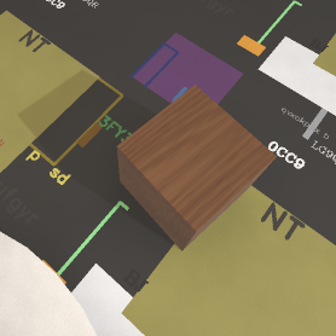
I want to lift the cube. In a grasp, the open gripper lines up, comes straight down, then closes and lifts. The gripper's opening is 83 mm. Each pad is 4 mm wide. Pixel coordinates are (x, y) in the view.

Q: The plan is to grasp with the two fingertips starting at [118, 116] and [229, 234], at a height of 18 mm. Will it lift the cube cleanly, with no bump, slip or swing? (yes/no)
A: yes
